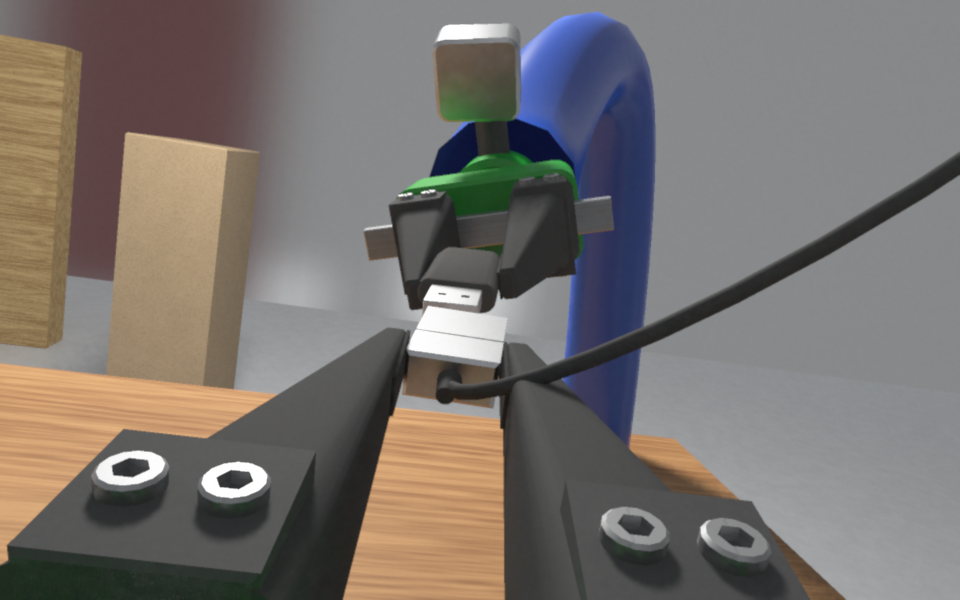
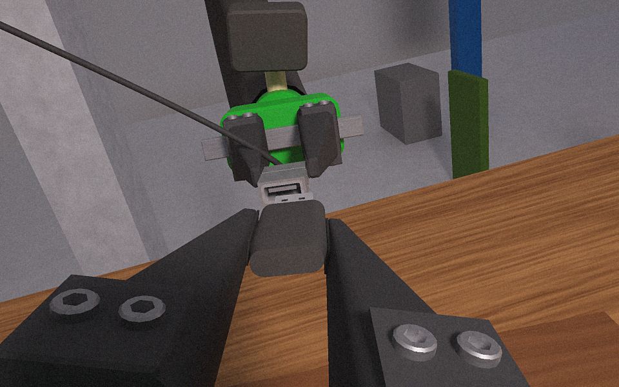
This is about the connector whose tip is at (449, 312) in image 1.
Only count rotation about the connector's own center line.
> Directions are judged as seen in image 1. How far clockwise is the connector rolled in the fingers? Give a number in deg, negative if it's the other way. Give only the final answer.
14
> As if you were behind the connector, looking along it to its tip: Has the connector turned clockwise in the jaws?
No
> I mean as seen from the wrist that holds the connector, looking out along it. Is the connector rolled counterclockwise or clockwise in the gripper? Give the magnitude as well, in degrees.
Counterclockwise, 14°
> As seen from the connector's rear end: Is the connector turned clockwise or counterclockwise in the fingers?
Counterclockwise
